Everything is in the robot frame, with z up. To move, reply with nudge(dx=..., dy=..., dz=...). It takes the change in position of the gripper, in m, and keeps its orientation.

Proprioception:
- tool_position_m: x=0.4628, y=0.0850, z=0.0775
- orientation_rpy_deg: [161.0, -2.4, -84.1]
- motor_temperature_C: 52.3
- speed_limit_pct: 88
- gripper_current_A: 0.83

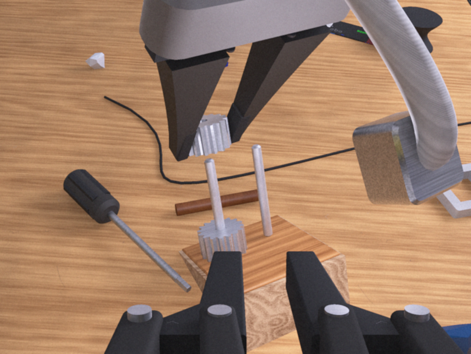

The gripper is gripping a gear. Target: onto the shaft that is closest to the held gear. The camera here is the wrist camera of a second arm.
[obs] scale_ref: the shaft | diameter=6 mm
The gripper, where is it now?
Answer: x=0.4628, y=0.0850, z=0.0775
